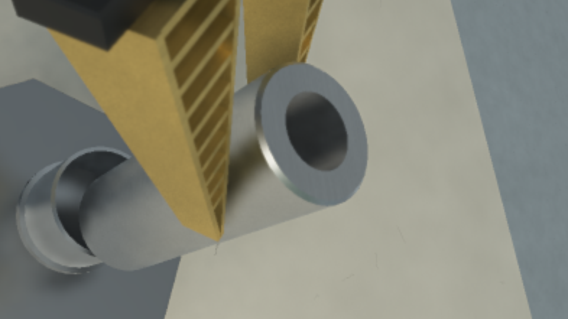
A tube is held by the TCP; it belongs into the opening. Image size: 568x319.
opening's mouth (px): (106, 201)
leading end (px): (126, 220)
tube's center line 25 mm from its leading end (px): (162, 203)
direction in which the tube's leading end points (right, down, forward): [-0.58, 0.26, 0.77]
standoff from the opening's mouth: 1 mm
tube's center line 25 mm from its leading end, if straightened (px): (160, 206)
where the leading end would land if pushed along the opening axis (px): (125, 220)
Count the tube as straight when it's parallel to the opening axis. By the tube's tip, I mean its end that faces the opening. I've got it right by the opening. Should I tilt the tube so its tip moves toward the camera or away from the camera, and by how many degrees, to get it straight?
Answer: Tip away from the camera, 3°
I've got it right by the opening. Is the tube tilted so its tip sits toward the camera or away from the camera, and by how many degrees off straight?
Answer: Tip toward the camera, 3°
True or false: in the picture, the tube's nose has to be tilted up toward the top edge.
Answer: True
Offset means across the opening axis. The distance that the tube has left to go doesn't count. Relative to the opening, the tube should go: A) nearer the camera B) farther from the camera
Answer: A
